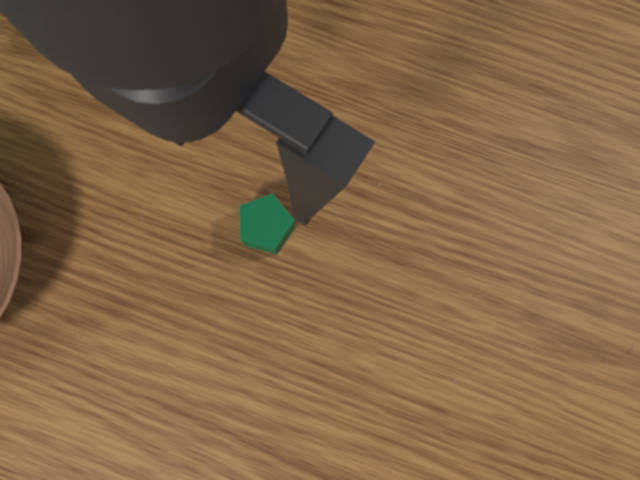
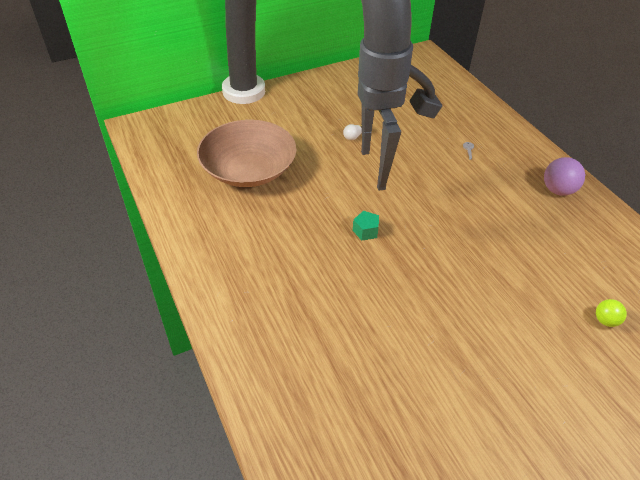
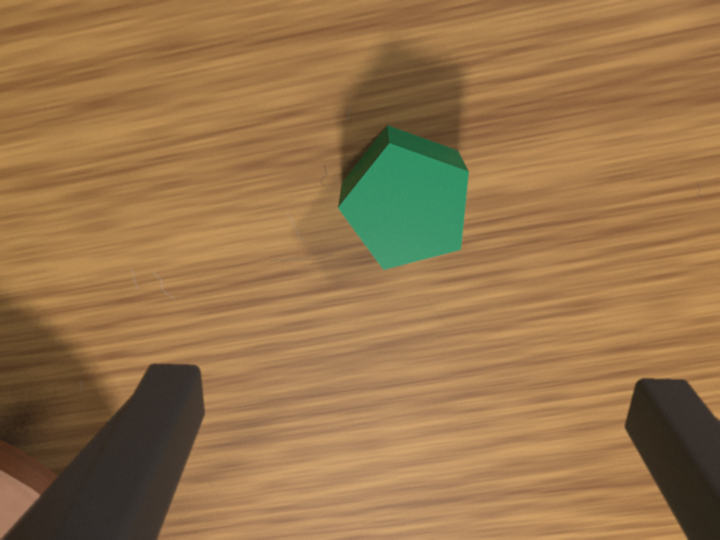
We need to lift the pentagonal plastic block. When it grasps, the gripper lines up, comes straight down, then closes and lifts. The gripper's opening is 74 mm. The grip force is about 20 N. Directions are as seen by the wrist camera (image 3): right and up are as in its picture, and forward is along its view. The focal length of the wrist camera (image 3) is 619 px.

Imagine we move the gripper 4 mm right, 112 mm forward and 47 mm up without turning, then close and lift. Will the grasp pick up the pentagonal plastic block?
Yes

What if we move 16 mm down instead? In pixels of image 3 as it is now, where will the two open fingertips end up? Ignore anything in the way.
(203, 482) and (628, 495)

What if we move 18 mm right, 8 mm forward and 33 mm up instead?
(312, 205) and (708, 217)

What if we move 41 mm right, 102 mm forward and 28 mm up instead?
(399, 249) and (618, 255)

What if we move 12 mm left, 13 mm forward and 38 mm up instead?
(162, 182) and (539, 193)
